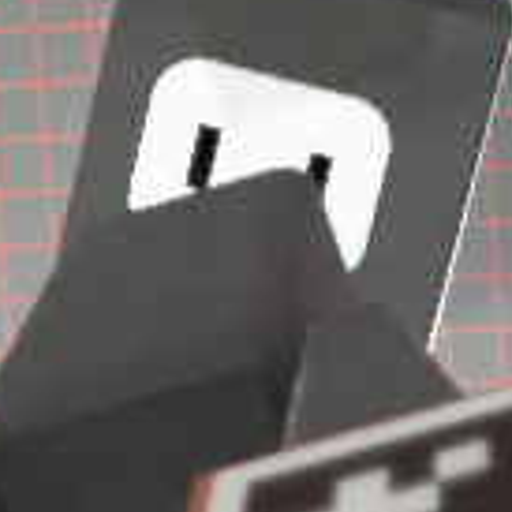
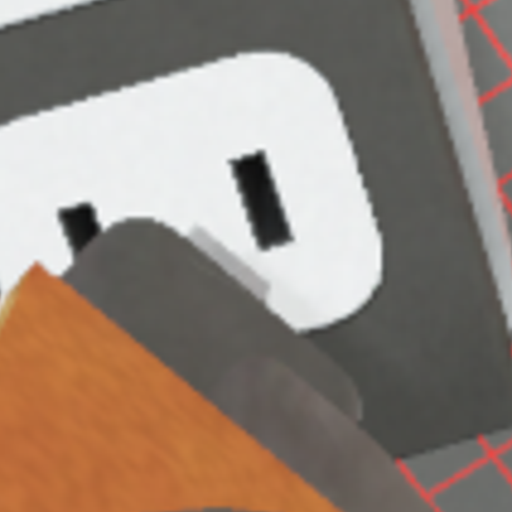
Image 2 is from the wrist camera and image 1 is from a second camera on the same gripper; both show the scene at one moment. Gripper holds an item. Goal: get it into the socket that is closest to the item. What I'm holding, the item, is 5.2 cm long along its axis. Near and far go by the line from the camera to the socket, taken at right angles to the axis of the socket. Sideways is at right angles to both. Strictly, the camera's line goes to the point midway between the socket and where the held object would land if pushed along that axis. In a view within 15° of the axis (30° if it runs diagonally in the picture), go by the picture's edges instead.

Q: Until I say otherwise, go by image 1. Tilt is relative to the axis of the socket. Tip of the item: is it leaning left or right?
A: Left.

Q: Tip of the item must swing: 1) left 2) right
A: 2

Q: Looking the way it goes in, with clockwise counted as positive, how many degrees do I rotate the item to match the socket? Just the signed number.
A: +32

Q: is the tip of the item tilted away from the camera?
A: no

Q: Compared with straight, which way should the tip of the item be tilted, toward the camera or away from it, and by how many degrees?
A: Away from the camera, 5°

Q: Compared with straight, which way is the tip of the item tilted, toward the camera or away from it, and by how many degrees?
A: Toward the camera, 5°
